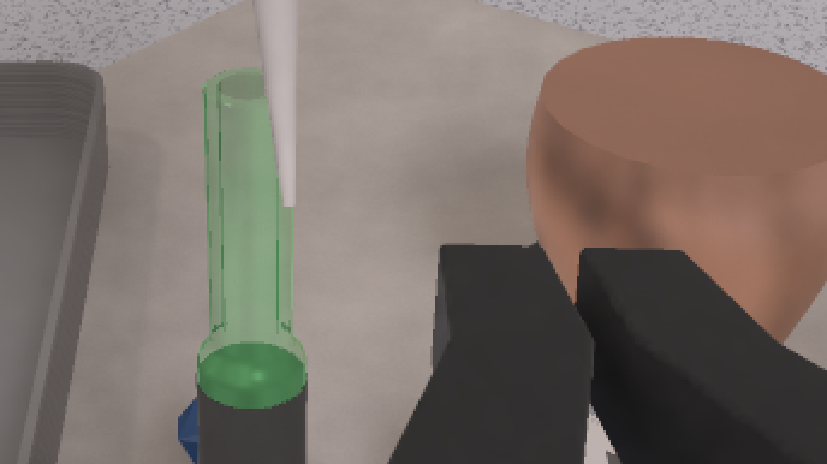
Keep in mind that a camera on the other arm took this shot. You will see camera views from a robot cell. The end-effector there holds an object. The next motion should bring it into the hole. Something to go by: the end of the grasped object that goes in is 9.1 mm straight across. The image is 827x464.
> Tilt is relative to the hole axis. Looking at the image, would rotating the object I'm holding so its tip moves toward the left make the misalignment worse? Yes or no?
No
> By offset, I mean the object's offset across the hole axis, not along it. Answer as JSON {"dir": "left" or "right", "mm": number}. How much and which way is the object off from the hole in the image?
{"dir": "right", "mm": 6.0}
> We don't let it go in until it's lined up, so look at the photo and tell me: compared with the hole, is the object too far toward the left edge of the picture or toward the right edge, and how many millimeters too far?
Toward the right edge, 6.0 mm
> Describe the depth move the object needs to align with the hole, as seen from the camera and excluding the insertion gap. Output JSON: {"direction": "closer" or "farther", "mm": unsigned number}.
{"direction": "farther", "mm": 41.7}
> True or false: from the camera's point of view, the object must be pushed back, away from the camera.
True
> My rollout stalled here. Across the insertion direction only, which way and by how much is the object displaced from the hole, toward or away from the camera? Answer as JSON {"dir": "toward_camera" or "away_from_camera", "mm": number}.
{"dir": "toward_camera", "mm": 41.7}
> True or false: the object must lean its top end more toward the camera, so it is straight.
True
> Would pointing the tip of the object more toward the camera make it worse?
Yes
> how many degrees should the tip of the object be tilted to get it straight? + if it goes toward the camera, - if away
-13°
